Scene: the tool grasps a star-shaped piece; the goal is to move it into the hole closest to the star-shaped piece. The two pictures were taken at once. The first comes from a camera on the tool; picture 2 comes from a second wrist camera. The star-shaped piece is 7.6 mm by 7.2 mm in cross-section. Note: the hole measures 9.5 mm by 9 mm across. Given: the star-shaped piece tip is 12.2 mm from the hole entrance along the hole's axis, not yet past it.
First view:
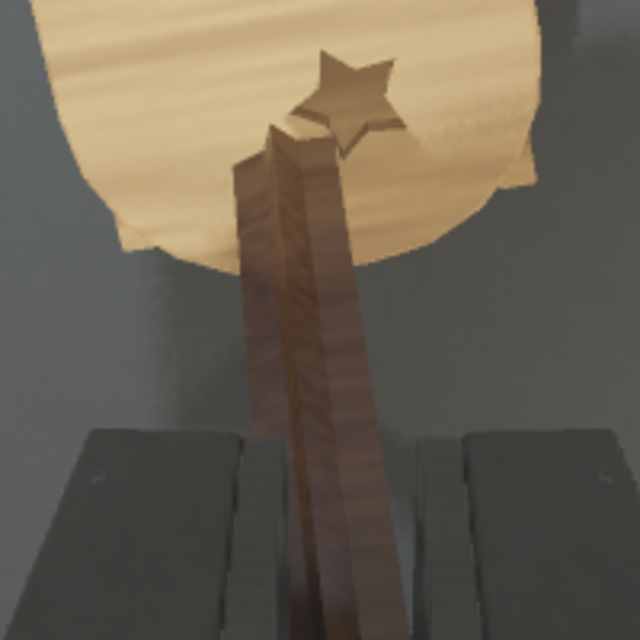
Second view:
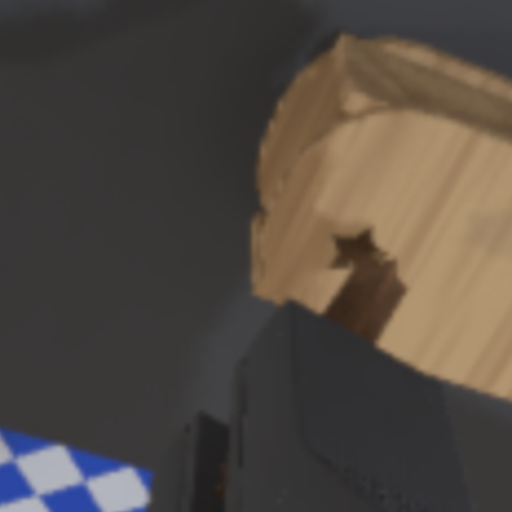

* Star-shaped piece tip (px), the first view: (288, 162)
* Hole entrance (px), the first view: (350, 102)
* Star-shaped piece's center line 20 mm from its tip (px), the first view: (312, 373)
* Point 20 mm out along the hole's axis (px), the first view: (348, 197)
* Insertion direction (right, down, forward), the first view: [0.01, -0.22, 0.98]
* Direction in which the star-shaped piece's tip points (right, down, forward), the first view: [-0.10, -0.55, 0.83]
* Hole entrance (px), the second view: (357, 253)
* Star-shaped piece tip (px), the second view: (380, 277)
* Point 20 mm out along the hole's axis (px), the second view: (369, 335)
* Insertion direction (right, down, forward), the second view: [-0.04, -0.62, 0.79]
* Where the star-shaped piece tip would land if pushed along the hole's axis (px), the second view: (372, 229)
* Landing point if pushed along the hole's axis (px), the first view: (295, 108)
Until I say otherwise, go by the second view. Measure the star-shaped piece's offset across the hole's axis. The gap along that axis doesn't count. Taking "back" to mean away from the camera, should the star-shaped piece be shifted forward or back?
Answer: back
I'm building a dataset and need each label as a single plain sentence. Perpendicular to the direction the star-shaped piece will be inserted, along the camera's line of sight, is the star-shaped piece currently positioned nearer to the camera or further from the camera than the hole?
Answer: It is positioned nearer to the camera.
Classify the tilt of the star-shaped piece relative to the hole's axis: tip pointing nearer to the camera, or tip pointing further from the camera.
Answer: Further
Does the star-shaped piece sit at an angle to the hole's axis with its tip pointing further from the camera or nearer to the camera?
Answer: Further
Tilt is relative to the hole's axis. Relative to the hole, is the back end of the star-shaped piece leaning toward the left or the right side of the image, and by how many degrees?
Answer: Toward the left side, 19.5 degrees
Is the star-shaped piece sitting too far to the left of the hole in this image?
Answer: No
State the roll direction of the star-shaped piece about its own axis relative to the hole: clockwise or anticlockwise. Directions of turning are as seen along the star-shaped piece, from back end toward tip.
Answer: Clockwise
